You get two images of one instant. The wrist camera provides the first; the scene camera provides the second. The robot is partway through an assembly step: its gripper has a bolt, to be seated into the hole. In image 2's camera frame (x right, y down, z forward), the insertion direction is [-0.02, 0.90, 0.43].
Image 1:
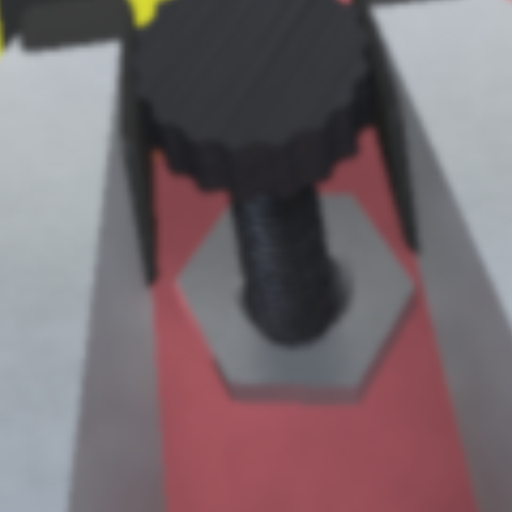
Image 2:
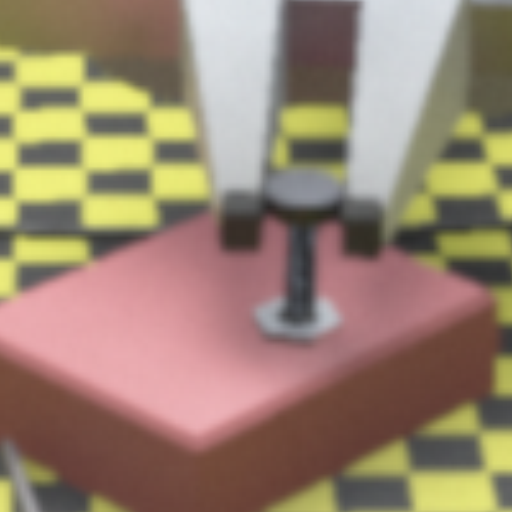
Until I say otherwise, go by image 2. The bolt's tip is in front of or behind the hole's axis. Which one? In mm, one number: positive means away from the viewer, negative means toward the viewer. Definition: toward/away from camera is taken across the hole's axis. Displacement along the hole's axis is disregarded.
2
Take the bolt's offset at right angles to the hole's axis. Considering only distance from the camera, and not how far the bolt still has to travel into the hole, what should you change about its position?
Move it closer to the camera
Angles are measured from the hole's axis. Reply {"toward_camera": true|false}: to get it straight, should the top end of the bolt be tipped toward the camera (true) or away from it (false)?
{"toward_camera": false}
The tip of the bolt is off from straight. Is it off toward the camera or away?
away
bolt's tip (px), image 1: (293, 310)
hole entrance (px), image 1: (293, 283)
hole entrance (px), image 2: (297, 315)
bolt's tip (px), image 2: (300, 309)
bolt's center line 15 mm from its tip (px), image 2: (302, 236)
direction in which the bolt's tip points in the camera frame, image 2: [-0.04, 0.89, 0.46]
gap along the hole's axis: 0 mm
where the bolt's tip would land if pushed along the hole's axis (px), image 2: (300, 310)
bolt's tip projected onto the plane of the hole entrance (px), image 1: (293, 312)
